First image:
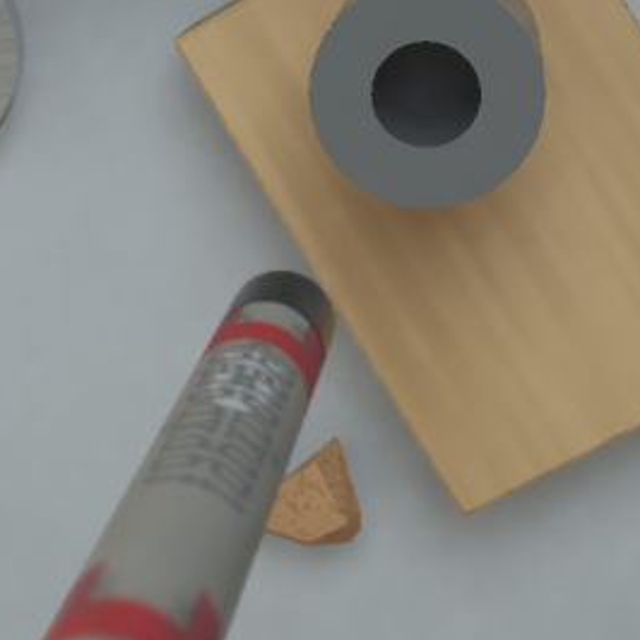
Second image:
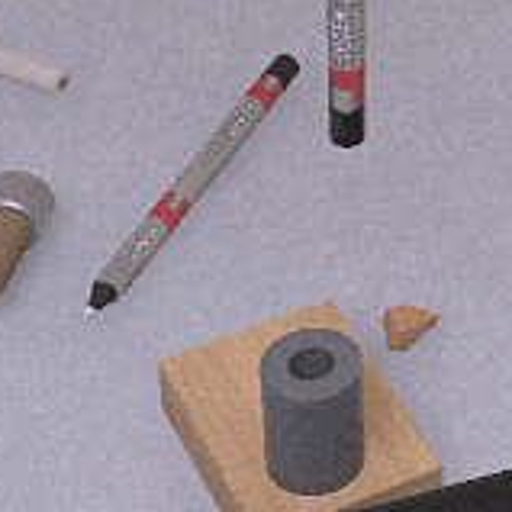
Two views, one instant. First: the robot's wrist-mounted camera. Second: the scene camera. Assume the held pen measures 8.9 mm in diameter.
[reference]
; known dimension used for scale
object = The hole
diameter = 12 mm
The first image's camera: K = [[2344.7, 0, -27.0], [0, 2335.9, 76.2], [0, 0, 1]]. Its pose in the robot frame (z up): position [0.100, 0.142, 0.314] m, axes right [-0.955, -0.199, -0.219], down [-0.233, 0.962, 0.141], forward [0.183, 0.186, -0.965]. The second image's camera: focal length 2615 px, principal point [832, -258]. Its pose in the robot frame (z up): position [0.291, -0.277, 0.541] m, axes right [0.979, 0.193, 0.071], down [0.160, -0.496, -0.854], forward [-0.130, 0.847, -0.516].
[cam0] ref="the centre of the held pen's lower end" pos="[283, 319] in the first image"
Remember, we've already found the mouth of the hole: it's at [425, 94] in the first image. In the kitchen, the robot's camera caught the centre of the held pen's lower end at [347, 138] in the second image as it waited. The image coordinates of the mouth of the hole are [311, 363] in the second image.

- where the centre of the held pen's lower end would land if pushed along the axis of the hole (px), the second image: [354, 338]
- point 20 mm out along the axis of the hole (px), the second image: [308, 305]
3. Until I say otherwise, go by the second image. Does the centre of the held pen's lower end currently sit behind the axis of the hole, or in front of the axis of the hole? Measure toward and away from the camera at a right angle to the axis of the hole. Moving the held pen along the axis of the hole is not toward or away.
behind
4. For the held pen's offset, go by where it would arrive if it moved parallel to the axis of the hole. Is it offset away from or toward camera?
Away
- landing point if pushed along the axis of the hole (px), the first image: [337, 176]
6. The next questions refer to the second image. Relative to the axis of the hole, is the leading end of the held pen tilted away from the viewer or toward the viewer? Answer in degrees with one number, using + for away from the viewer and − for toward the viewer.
0.2
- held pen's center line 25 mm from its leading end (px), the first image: [246, 399]
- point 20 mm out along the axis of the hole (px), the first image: [419, 123]
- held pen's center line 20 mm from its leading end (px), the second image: [347, 74]
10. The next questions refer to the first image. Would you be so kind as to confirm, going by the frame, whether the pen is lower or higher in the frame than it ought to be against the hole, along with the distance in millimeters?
Lower, 10 mm
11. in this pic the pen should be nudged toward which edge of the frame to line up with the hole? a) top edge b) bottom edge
a
